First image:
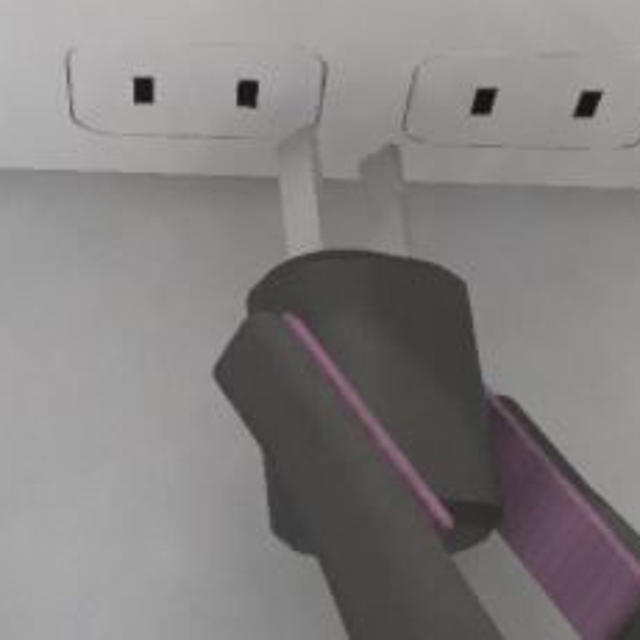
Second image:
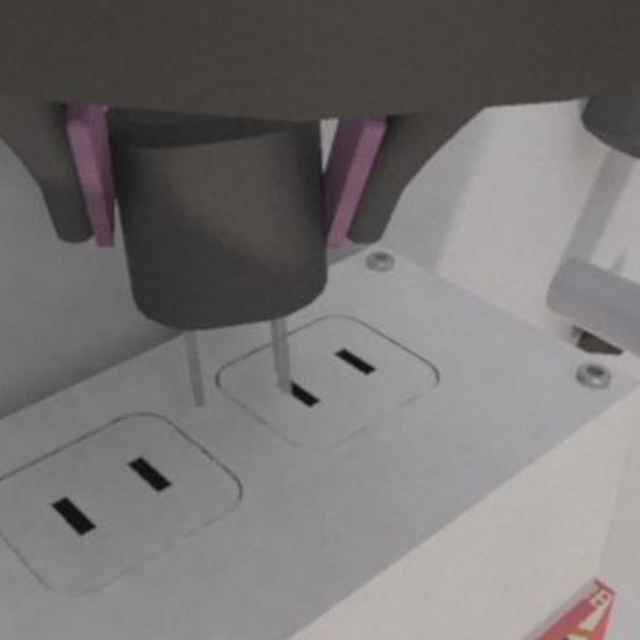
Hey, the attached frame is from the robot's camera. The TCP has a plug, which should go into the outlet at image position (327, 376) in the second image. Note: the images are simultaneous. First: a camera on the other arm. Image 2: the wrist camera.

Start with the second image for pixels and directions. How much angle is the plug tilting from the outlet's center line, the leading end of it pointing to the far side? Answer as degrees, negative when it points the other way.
+4.1
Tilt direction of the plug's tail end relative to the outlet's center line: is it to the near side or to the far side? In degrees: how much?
4.1 degrees to the near side
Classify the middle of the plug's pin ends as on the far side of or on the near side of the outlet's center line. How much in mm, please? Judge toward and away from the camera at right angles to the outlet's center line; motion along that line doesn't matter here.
12 mm to the near side
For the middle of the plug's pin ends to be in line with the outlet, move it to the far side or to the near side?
far side
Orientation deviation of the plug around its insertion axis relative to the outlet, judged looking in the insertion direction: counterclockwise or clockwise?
clockwise
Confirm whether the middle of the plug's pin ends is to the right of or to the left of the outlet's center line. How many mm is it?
13 mm left
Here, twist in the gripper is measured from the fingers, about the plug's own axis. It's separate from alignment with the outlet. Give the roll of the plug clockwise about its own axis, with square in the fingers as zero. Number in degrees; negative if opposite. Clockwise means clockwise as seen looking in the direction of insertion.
-6.6
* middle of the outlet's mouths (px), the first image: (195, 92)
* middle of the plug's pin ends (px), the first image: (337, 142)
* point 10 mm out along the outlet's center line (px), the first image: (193, 166)
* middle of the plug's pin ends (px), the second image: (240, 387)
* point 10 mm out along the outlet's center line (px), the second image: (331, 324)
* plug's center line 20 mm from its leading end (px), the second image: (229, 278)
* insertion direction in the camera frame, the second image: [0.00, 0.89, 0.46]
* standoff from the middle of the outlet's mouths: 6 mm
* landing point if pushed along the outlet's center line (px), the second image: (239, 417)
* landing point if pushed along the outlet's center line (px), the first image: (337, 101)
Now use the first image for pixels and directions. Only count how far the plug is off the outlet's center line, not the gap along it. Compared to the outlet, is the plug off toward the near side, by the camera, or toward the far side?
Toward the far side, 2 mm.
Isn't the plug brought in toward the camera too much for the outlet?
No
